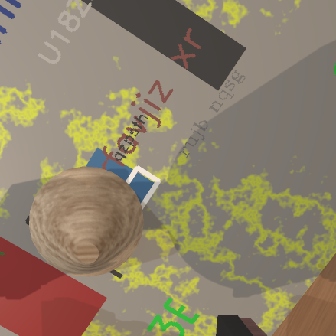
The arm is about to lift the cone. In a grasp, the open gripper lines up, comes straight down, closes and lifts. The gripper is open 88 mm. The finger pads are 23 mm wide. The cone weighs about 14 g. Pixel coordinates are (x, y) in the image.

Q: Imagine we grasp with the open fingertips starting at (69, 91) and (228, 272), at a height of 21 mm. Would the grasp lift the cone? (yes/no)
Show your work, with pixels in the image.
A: Way in: clear.
Between the pads: nothing. They close 9 mm to the side of it.
Answer: no
